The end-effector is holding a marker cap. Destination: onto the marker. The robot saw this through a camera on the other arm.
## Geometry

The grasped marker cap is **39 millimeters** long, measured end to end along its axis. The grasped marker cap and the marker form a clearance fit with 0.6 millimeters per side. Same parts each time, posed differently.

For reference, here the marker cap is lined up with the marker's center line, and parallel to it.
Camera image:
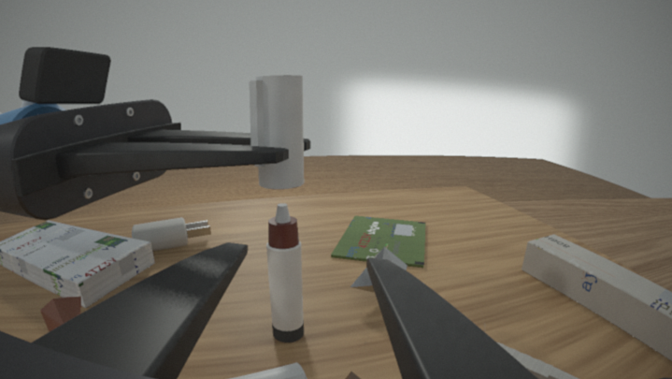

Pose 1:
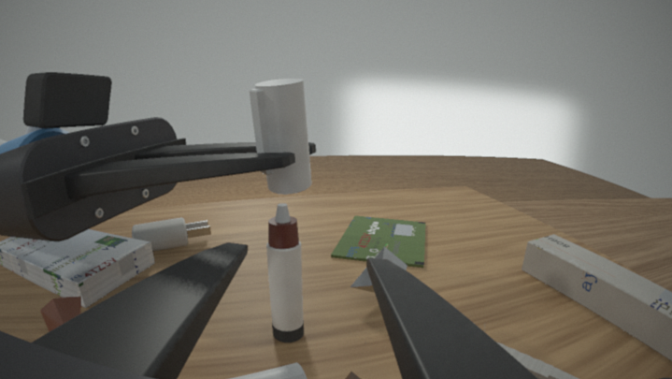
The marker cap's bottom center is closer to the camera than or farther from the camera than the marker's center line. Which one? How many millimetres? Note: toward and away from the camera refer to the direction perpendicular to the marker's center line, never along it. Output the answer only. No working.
3.3 mm farther
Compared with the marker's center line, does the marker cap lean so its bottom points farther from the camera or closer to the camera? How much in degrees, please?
10° farther
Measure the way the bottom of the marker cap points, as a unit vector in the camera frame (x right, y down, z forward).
[0.06, 0.86, 0.51]
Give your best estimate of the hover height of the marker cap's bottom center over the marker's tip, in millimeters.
6.7

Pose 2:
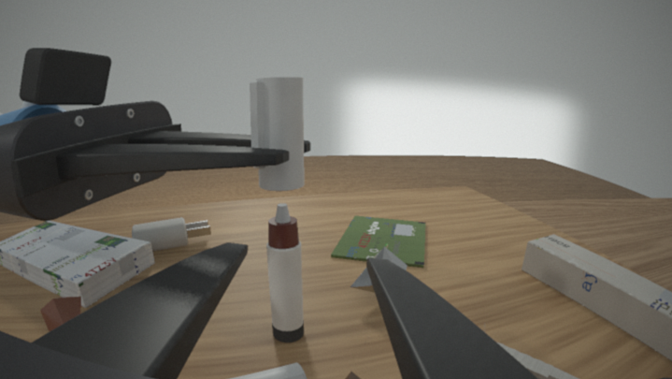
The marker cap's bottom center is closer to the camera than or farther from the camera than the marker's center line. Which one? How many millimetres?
0.1 mm farther
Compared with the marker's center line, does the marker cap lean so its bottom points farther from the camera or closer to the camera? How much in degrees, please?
0°
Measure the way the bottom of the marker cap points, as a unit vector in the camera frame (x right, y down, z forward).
[0.00, 0.94, 0.35]
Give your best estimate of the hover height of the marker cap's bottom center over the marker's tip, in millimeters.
7.4

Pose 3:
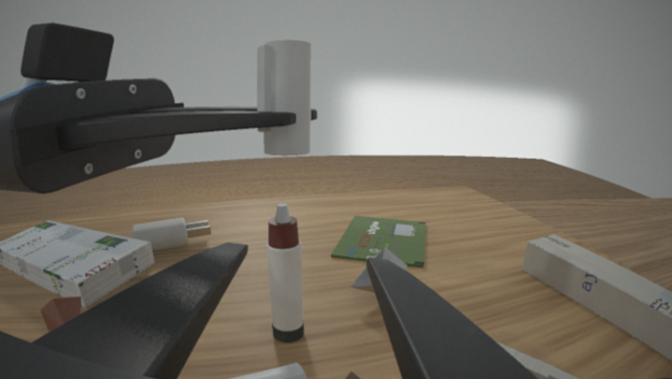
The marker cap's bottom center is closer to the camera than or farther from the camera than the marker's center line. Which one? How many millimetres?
1.0 mm closer
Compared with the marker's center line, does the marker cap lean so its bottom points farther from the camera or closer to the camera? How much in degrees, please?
2° closer
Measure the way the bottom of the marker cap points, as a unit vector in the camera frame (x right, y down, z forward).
[-0.01, 0.95, 0.32]
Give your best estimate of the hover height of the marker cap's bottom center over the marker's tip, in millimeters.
19.9

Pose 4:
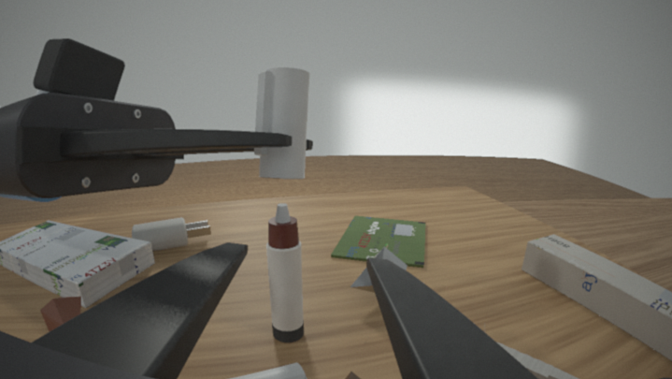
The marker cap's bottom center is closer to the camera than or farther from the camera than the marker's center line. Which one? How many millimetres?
0.1 mm closer
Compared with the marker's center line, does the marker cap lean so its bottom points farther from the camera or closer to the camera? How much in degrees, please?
10° closer
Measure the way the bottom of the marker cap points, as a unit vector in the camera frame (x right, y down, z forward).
[-0.05, 0.98, 0.18]
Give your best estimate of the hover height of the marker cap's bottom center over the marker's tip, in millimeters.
10.4

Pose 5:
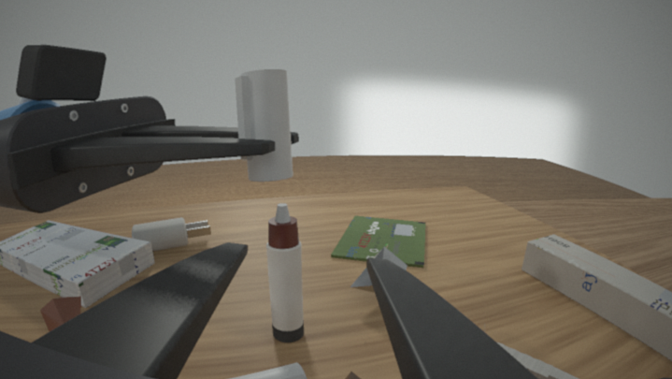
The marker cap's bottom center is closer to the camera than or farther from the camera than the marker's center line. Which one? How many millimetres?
2.1 mm farther
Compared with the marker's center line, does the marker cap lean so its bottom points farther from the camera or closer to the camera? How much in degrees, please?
4° closer
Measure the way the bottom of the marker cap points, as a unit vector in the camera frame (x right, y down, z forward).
[0.05, 0.95, 0.29]
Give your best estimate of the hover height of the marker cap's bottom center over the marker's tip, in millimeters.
10.1

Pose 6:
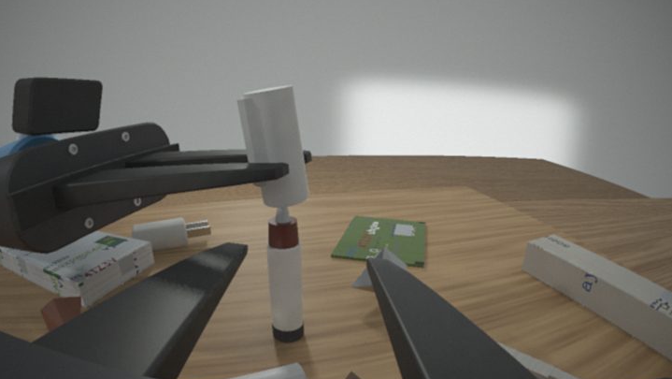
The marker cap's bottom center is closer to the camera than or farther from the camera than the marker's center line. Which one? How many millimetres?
5.4 mm closer
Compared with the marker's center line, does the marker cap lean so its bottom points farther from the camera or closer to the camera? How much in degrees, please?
4° farther
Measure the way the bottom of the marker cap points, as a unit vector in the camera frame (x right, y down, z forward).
[0.13, 0.89, 0.43]
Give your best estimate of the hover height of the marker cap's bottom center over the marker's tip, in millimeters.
3.9

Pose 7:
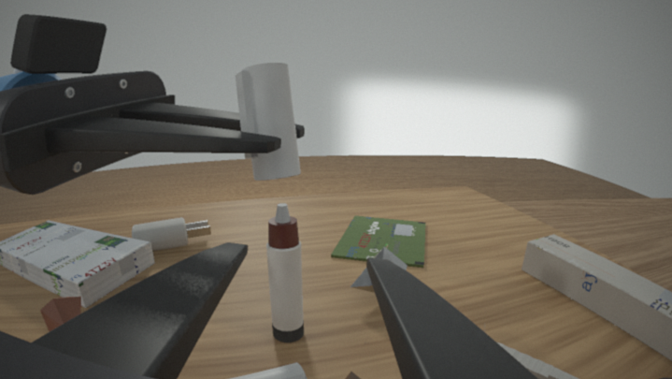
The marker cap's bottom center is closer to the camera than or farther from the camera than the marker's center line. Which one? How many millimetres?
4.4 mm closer
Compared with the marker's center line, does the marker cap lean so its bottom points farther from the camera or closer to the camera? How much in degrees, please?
8° closer
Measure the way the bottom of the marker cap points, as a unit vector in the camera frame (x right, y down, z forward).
[0.11, 0.97, 0.23]
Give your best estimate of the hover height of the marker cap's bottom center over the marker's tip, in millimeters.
11.8
